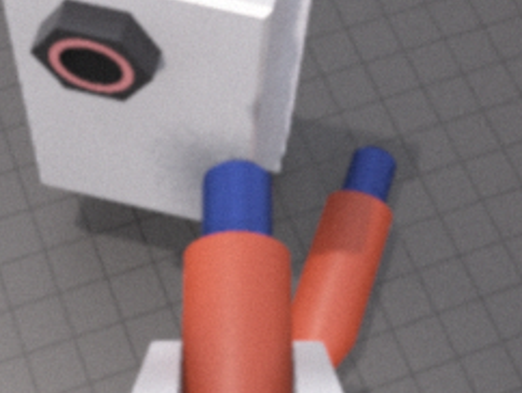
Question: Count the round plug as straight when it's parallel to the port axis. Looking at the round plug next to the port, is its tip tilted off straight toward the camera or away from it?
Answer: Its tip is tilted off away from the camera.
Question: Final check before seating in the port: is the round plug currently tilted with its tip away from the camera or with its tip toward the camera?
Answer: It is tilted with its tip 6.5° away from the camera.
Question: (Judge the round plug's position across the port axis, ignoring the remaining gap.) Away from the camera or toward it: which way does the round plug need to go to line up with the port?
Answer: away
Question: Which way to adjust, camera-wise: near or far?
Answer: Far.
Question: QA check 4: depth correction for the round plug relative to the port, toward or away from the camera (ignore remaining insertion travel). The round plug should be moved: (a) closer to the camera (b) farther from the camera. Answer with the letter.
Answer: b
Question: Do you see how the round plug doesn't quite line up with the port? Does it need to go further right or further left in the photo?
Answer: It needs to go further left.
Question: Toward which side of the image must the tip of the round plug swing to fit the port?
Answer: Right
